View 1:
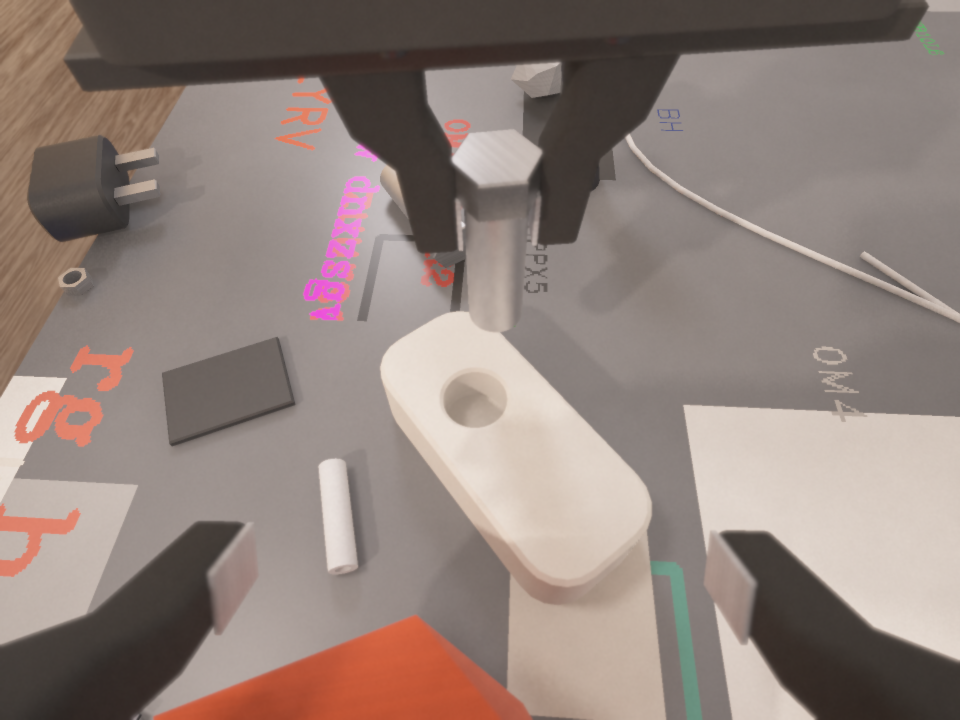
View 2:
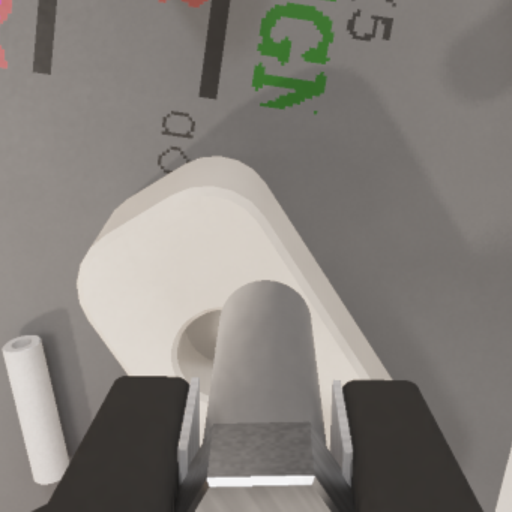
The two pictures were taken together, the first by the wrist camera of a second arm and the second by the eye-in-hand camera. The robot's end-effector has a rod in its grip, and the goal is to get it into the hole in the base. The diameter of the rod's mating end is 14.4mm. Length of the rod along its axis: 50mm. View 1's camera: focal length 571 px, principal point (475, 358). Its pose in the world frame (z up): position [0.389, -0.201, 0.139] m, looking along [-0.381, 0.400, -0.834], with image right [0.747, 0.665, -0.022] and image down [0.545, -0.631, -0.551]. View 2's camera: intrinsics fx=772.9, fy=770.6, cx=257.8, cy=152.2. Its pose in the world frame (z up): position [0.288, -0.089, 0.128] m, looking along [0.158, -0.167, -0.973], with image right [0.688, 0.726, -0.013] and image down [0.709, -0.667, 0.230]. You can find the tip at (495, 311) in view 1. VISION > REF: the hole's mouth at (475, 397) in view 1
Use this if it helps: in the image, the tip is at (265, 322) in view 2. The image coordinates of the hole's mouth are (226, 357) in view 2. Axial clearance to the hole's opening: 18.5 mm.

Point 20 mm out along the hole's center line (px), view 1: (473, 358)
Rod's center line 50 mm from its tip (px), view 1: (497, 156)
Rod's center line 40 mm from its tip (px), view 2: (264, 488)
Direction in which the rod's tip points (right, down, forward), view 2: [0.01, -0.23, 0.97]
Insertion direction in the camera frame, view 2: [0.01, -0.23, 0.97]
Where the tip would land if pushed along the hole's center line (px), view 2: (266, 277)
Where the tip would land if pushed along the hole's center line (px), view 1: (494, 349)

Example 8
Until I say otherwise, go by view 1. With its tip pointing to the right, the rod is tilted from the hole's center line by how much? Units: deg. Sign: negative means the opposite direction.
0

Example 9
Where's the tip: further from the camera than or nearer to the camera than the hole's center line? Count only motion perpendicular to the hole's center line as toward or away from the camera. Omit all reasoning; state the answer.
Further

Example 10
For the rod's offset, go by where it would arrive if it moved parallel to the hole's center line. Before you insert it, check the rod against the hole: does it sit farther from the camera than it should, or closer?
Farther
